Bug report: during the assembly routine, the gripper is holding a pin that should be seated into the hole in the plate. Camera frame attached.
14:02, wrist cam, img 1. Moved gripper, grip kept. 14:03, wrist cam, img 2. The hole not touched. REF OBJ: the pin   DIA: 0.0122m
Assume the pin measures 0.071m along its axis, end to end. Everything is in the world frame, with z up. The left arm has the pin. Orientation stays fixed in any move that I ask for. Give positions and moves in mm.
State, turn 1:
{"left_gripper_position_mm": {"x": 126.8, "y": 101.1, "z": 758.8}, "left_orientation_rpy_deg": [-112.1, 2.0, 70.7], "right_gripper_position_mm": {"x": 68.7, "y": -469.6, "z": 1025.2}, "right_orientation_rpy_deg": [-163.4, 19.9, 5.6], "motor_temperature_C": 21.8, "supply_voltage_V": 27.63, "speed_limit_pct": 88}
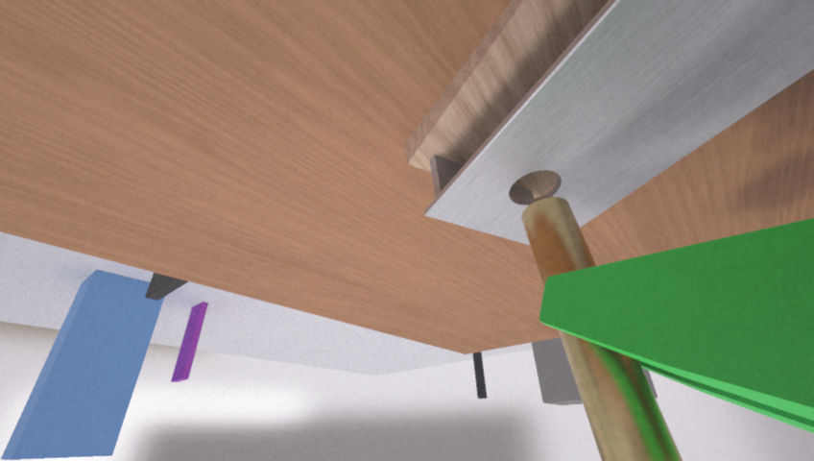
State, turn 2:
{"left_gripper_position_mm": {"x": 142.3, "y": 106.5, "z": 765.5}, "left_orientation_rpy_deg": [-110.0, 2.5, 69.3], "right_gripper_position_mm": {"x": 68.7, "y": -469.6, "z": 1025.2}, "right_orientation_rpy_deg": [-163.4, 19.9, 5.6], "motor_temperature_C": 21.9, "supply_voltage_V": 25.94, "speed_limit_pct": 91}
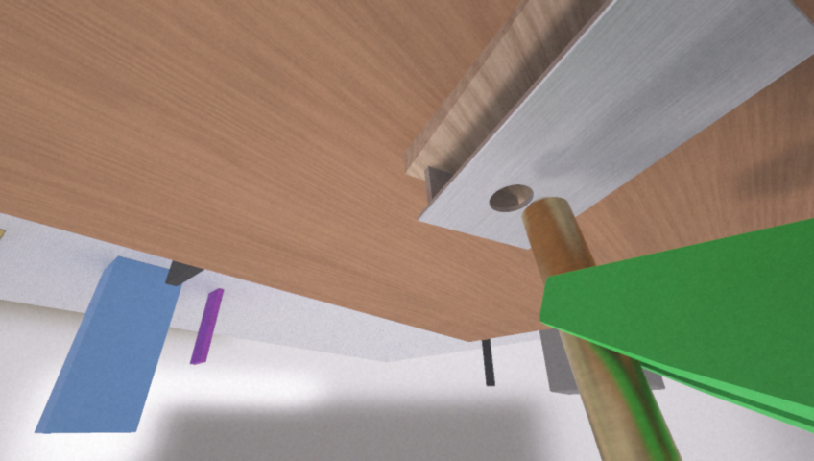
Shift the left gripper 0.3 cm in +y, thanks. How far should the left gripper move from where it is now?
{"x": 0.0, "y": 3.0, "z": 0.0}
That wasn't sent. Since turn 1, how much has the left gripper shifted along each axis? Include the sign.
{"x": 15.5, "y": 5.4, "z": 6.7}
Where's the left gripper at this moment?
{"x": 142.3, "y": 106.5, "z": 765.5}
